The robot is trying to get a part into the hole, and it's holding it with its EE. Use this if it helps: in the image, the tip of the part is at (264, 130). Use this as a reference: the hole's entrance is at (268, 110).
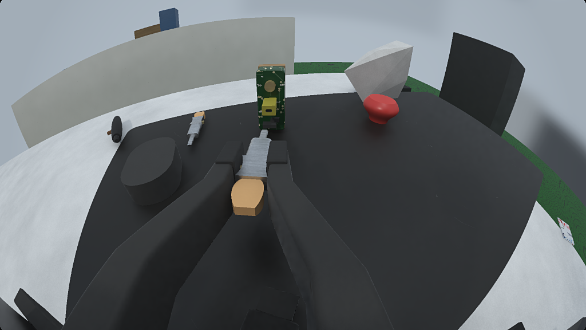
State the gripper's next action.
Swing the part's tail end 6 deg away from the camera, pivoting on its tip. Roll it 3 deg counterclockwise, as seen from its tail end. Then push it straight in.
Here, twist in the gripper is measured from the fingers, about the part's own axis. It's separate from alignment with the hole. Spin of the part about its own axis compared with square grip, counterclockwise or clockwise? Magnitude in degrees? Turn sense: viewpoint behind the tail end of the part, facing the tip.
Can't tell exactly from this view: somewhere between 19 deg clockwise and 26 deg counterclockwise. I'd look again from closer, or from another side.
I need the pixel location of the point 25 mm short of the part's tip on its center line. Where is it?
(258, 152)
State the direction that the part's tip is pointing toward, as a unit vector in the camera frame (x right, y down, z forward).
[-0.02, -0.53, 0.85]
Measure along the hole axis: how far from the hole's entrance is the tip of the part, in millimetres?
28 mm
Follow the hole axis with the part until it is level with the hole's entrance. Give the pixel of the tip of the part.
(268, 110)
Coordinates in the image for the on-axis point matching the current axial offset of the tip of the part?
(264, 131)
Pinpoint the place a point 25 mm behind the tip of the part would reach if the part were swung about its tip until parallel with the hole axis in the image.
(259, 157)
